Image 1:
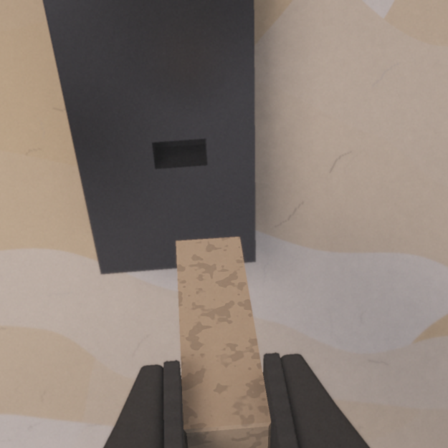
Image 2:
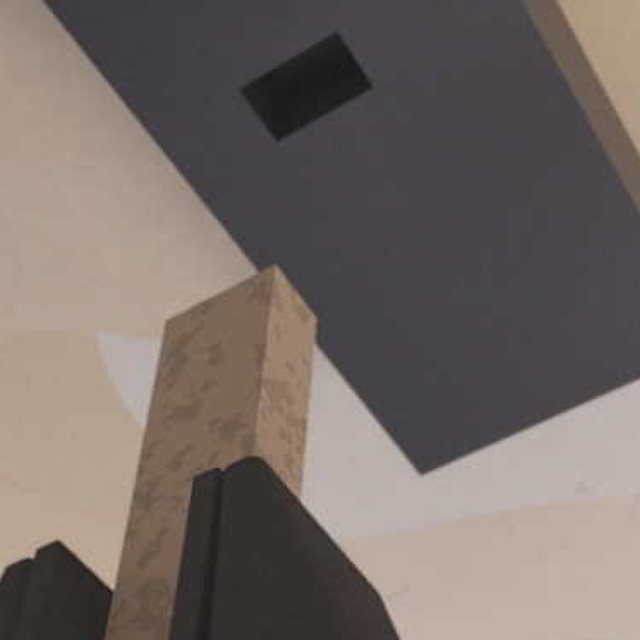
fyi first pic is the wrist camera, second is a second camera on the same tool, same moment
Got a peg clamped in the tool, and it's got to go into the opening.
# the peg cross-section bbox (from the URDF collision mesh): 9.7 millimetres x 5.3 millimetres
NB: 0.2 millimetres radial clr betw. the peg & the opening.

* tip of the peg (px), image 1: [208, 251]
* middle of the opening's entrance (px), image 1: [180, 154]
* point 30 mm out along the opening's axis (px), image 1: [185, 251]
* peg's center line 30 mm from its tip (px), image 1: [224, 406]
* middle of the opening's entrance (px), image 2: [306, 88]
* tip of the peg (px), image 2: [241, 316]
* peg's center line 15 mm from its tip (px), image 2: [222, 453]
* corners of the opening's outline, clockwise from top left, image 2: [238, 89], [337, 31], [374, 87], [276, 142]
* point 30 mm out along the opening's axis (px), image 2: [282, 298]
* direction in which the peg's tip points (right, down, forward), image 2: [0.00, -0.75, 0.66]
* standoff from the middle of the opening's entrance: 30 mm
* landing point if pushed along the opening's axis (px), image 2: [270, 104]
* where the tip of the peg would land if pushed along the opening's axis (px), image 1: [198, 154]

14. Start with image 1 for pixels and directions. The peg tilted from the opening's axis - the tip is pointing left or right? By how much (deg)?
0.0°

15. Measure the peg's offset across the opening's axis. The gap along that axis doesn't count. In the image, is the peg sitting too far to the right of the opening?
Yes

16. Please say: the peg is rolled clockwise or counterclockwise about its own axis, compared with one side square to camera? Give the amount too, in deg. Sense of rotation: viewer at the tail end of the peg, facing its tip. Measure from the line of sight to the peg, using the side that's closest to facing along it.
clockwise, 2.5°

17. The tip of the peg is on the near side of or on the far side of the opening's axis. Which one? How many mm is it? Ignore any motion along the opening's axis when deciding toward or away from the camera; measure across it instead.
0 mm

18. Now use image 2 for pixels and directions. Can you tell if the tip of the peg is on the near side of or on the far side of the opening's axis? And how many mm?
far side, 2 mm

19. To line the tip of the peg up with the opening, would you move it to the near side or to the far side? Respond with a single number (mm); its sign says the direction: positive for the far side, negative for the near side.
-2

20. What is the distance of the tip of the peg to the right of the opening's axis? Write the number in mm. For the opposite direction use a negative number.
-3
